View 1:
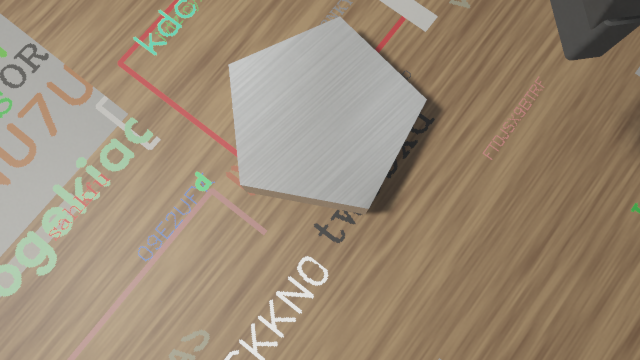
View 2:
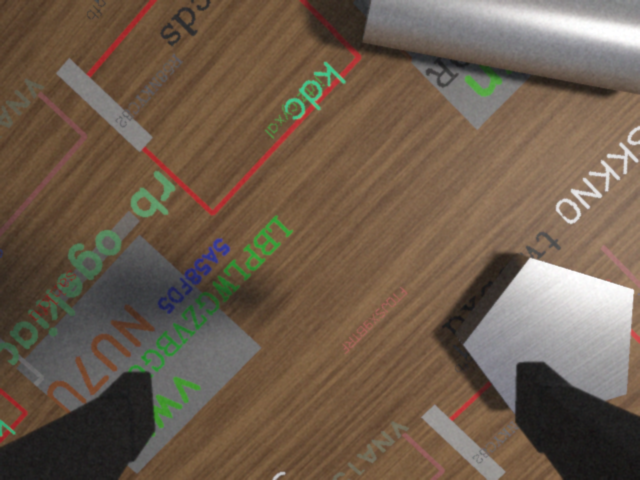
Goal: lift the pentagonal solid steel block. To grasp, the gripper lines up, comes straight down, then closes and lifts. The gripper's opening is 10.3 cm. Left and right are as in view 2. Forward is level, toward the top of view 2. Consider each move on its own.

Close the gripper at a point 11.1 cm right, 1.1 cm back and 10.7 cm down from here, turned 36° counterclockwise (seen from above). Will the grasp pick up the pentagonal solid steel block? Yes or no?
Yes

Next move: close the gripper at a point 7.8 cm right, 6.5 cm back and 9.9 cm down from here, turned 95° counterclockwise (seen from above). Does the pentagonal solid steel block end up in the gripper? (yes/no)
no

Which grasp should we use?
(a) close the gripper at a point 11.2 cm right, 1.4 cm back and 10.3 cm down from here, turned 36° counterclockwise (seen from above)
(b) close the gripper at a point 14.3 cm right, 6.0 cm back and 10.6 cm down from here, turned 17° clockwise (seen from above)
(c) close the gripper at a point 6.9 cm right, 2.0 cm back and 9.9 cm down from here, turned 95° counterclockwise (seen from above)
(a)

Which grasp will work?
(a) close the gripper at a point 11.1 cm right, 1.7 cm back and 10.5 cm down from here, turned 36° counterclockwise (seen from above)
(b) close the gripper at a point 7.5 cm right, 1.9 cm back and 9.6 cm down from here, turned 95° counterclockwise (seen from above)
(a)

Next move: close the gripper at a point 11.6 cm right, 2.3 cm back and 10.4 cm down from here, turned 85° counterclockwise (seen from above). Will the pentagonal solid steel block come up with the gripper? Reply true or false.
true
